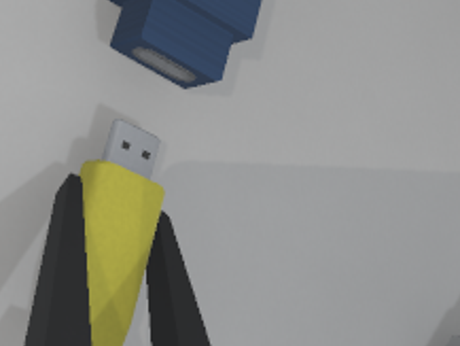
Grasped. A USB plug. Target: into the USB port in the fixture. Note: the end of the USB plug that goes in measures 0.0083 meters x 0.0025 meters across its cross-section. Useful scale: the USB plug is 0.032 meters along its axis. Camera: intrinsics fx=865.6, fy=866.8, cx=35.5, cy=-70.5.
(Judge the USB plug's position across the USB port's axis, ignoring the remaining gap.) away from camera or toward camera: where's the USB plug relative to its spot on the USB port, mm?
away from camera, 3.1 mm
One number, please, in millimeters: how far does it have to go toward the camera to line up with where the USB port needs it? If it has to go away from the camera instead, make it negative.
+3.1 mm
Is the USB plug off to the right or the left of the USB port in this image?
The left
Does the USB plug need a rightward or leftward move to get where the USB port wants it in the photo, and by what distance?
Rightward, 1.0 mm
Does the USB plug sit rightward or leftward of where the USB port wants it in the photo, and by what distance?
Leftward, 1.0 mm
